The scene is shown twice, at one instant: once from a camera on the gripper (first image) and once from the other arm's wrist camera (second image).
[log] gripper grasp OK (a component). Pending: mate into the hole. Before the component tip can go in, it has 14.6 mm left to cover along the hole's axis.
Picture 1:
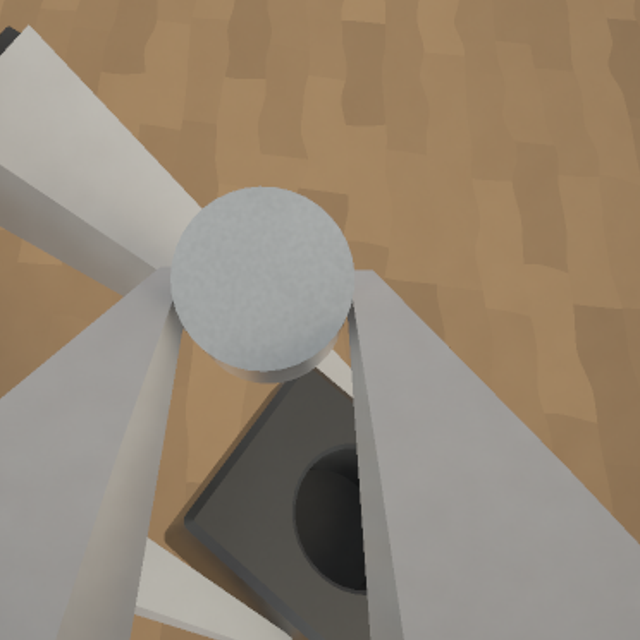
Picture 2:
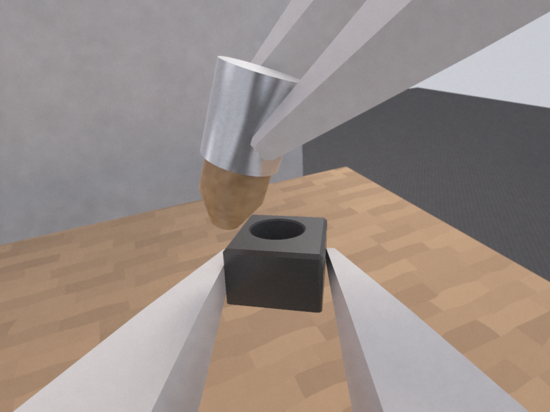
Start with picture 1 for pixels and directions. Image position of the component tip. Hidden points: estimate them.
(271, 321)
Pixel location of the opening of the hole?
(359, 516)
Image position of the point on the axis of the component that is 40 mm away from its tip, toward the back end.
(263, 284)
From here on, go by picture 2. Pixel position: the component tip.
(224, 221)
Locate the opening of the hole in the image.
(277, 228)
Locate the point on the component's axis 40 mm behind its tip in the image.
(255, 97)
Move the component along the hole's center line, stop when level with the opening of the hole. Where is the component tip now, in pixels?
(227, 262)
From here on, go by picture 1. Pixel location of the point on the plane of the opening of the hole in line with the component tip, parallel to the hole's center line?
(251, 345)
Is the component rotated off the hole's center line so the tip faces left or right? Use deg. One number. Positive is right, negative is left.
+16
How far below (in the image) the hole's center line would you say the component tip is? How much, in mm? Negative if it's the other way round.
-28.7
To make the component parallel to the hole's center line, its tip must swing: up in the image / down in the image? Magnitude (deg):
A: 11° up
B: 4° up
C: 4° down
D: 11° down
D
